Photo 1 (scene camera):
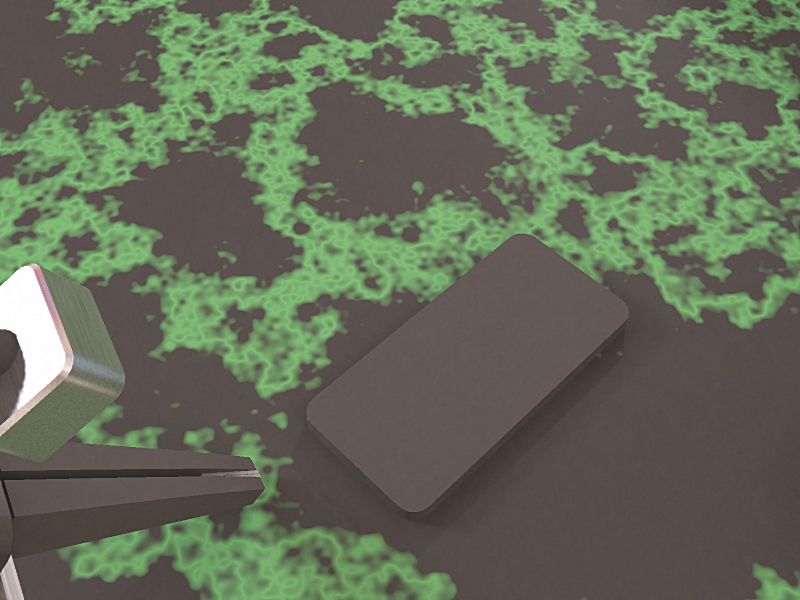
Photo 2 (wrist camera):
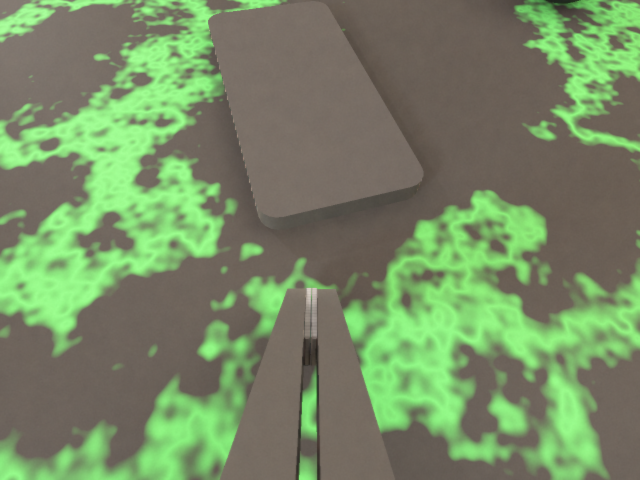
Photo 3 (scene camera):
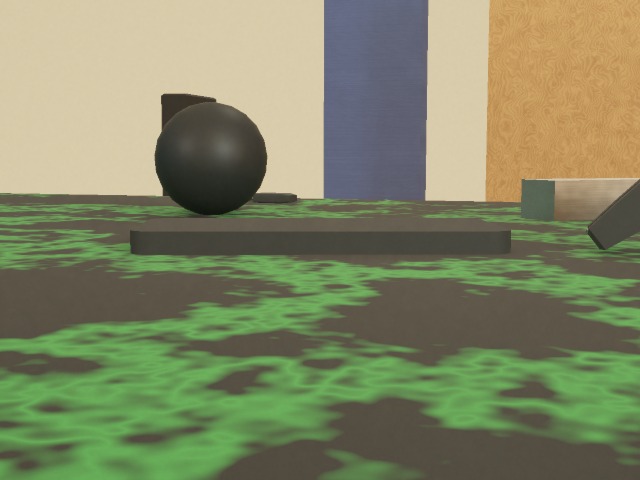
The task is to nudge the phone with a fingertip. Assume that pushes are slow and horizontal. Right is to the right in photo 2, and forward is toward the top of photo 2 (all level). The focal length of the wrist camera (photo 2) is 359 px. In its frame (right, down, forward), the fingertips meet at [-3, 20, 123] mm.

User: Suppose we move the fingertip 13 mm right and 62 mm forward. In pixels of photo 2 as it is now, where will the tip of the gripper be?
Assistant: [343, 164]

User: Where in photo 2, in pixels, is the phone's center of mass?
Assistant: [299, 92]

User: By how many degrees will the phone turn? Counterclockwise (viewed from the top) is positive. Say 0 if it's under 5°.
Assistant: 6

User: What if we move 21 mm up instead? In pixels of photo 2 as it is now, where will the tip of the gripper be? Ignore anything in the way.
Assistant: [311, 273]

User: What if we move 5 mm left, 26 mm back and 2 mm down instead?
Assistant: [294, 379]
